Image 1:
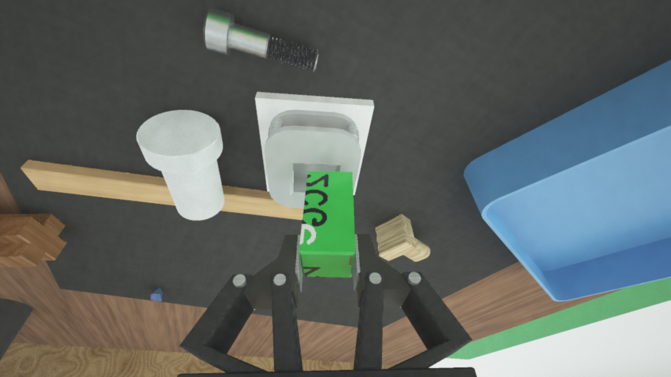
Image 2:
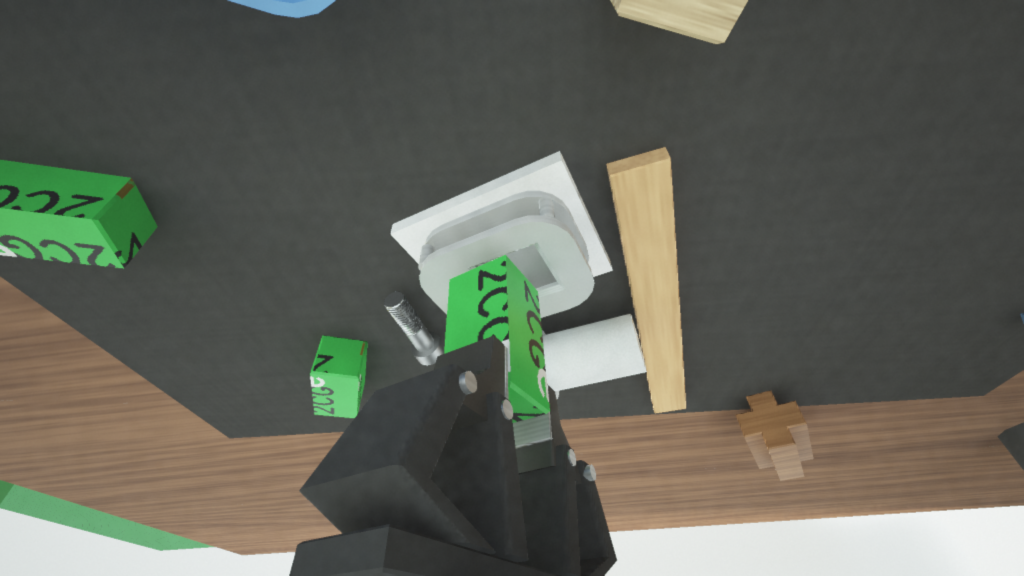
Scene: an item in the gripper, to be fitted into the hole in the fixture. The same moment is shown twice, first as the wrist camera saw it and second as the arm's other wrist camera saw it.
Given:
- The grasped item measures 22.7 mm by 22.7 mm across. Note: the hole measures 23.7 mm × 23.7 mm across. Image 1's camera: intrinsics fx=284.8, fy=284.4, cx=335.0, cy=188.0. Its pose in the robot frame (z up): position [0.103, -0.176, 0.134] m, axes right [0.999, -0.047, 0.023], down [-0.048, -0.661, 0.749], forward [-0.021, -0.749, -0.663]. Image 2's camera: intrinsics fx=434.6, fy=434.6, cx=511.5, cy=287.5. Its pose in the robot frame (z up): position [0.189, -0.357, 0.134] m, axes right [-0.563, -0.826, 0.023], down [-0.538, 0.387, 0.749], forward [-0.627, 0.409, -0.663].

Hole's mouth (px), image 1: [314, 181]
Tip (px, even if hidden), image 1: [330, 185]
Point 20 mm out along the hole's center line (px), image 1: [312, 209]
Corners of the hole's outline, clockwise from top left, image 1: [292, 165], [336, 167], [332, 195], [293, 194]
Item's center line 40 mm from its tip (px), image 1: [327, 250]
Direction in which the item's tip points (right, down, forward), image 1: [0.01, -0.75, 0.67]
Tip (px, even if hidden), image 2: [494, 283]
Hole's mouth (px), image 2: [518, 278]
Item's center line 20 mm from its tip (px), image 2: [495, 330]
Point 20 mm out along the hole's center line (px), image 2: [520, 321]
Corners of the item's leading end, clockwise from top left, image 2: [453, 277], [504, 255], [534, 288], [486, 307]
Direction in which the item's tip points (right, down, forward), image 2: [-0.04, -0.77, 0.64]
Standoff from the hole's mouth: 7 mm
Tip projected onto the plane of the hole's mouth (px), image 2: [494, 269]
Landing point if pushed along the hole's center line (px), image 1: [329, 175]

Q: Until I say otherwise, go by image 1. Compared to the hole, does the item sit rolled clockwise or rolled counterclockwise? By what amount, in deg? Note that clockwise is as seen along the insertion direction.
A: Counterclockwise, 4 degrees

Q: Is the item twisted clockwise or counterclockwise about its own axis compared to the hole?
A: Counterclockwise

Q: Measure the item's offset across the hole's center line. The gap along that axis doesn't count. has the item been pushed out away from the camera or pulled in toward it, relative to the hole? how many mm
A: pulled in toward the camera, 5 mm

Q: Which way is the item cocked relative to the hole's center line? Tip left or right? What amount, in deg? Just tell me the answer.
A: Right, 2 degrees

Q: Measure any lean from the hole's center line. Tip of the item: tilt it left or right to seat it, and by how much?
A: Left by 2°

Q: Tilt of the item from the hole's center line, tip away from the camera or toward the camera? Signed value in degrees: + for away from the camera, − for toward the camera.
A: 0

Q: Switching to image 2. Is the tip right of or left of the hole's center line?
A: Left

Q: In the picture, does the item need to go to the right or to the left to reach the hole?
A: It needs to go to the right.
